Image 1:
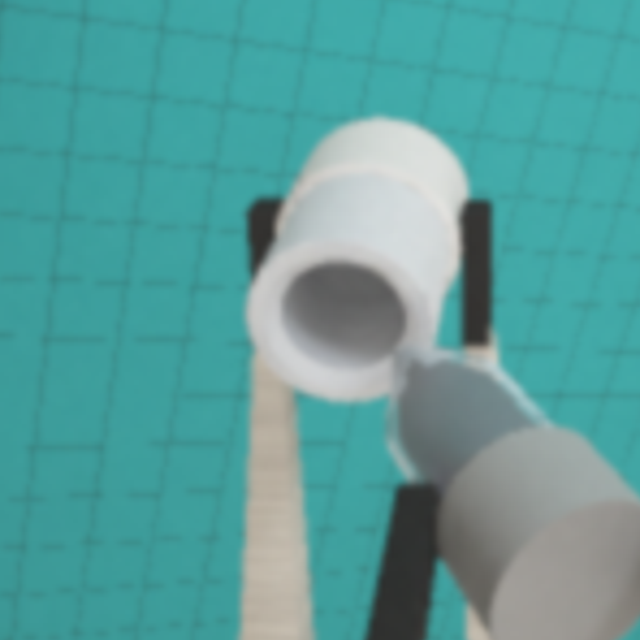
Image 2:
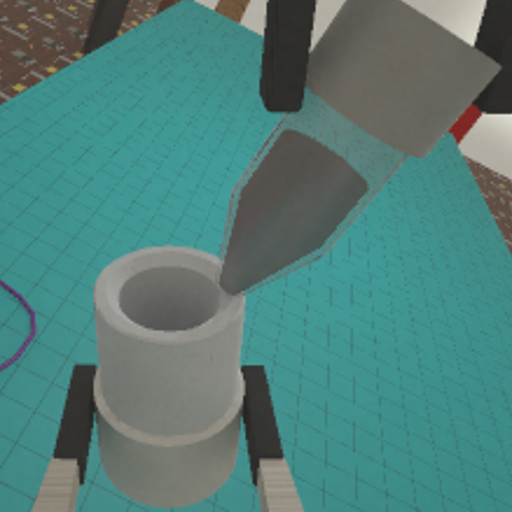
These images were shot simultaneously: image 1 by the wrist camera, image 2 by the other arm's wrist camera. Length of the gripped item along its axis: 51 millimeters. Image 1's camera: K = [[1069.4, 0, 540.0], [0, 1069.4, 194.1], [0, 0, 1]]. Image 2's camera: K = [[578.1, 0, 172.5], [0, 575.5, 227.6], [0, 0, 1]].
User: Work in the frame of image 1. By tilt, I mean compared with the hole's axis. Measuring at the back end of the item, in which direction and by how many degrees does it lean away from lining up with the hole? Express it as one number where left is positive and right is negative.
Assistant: -27°

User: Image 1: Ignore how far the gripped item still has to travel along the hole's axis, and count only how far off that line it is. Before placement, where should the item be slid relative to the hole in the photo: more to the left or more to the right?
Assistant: It should be slid more to the left.

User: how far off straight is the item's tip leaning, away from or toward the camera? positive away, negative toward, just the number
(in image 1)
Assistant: +10°

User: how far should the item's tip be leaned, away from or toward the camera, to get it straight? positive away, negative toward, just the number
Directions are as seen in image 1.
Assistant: -10°
